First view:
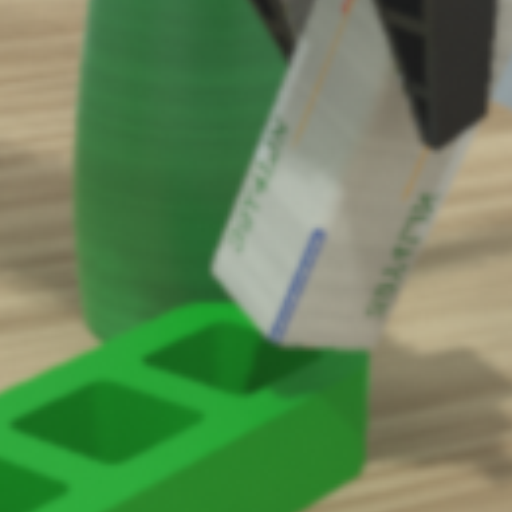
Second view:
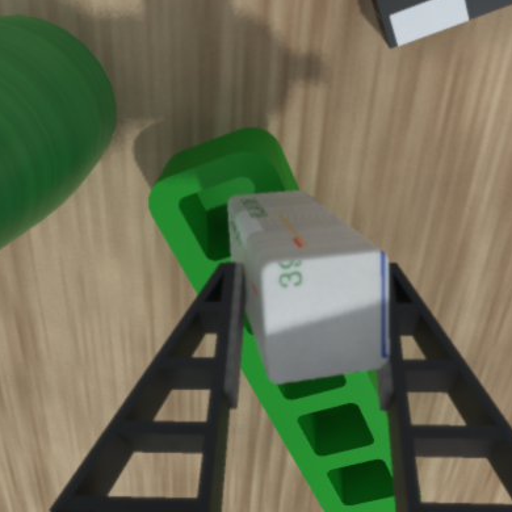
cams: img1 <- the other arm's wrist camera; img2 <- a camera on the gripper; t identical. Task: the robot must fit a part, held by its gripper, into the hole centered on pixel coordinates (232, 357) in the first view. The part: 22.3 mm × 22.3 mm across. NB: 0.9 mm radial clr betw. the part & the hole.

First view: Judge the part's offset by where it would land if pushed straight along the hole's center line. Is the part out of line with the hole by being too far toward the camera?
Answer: Yes
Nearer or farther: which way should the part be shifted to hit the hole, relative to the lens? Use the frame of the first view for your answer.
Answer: Farther
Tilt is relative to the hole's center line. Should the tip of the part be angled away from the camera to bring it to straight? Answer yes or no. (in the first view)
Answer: no
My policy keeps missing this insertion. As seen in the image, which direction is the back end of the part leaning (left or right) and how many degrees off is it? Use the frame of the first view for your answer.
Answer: Right, 21 degrees
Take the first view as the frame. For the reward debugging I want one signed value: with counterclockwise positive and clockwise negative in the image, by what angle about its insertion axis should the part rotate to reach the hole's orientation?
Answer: 21°
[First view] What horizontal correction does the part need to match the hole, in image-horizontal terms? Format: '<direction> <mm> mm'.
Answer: left 10.1 mm
